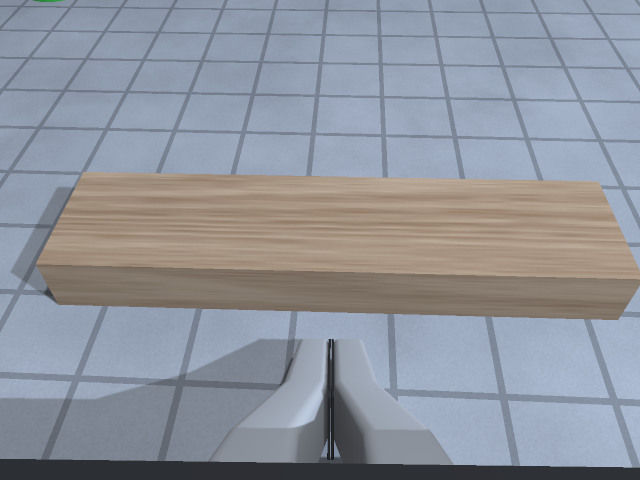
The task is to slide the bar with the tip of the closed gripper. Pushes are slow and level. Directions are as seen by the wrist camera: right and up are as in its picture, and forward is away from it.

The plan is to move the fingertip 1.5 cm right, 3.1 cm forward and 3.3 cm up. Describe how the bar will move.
It slides, and turns counterclockwise by about 15° (seen from above).

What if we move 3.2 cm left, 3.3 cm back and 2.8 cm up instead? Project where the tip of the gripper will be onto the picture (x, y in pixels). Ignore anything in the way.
[190, 274]
